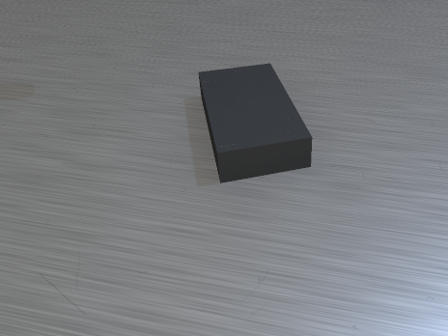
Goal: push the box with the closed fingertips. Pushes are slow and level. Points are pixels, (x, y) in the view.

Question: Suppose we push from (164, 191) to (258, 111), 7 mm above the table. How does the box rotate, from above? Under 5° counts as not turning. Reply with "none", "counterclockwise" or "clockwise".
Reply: counterclockwise
